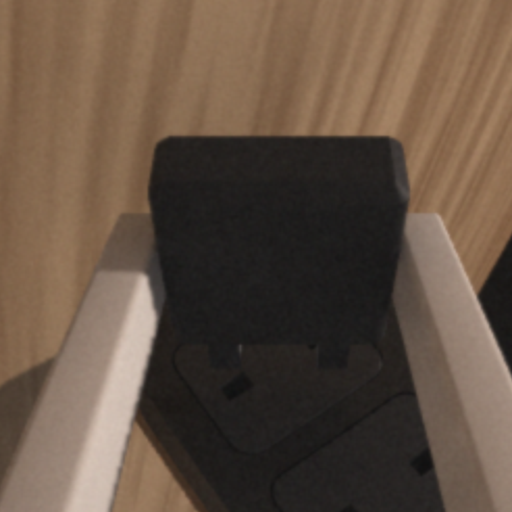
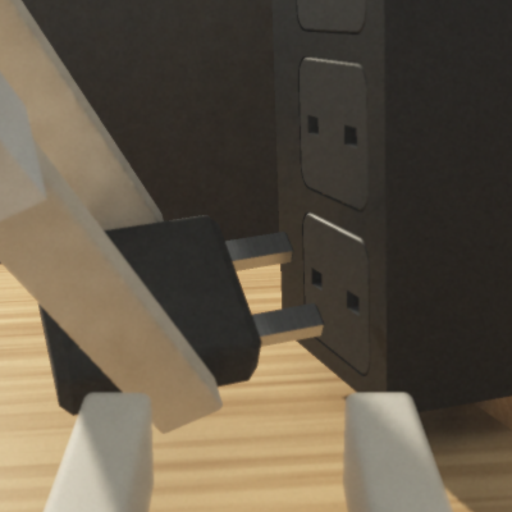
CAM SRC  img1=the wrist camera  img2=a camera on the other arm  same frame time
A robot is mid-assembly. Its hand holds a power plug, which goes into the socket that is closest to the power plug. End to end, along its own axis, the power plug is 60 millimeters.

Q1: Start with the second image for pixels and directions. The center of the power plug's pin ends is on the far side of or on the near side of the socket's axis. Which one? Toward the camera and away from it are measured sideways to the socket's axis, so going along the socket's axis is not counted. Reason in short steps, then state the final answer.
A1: The second image: tip at x=304, y=281, socket at x=334, y=290
The first image: tip at x=278, y=362, socket at x=277, y=360
Let g be the gap along the axis, d the offset away from the second image's camera, and s the offset downward in the second image
s ≈ -3.0 mm
In the second image it looks 6.6 mm out along the axis: 0.93 g + 0.37 d = 6.6
In the first image it looks 0.3 mm across the axis (right is positive): 0.59 d - 0.81 s = 0.3
Solving: g = 8.5 mm, d = -3.6 mm
Answer: Near side
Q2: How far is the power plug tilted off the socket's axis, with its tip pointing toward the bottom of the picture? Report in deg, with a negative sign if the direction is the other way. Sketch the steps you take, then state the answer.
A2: Tip at x=304, y=281
50 mm back along its center line: x=89, y=319
If it were straight, that would be at x=89, y=309
The difference has a component of 9.9 px toward the bottom of the picture
At about 4.58 px/mm, that's 9.9 / 4.58 = 2.2 mm
Its rear end leans asin(2.2 / 50) = 3° that way, so its tip points toward the top of the picture
Answer: -3
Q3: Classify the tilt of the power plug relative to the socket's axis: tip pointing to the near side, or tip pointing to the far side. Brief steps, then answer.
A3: If it were straight, the power plug would be seen about 70° from end-on
It's seen about 73° from end-on
Its rear end leans 73 - 70 = 3° to the far side, so its tip points to the near side
Answer: Near side
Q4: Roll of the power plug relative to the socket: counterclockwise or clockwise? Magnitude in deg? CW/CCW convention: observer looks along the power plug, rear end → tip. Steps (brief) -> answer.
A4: Across its tip, its midline runs from x=285, y=236 to x=324, y=329
Matched to the socket, that would run from x=284, y=266 to x=325, y=297
So it's rolled about 36° clockwise
Answer: Clockwise, 36°
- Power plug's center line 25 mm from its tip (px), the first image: x=278, y=293
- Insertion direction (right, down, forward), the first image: [-0.01, 0.72, 0.69]
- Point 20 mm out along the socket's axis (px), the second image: x=254, y=301
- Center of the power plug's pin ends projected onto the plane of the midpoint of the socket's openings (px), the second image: x=337, y=277
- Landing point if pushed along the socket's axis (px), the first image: x=278, y=379
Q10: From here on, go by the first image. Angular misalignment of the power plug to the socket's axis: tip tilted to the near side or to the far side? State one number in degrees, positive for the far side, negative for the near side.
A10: -4
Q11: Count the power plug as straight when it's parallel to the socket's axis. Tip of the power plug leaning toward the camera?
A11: Yes
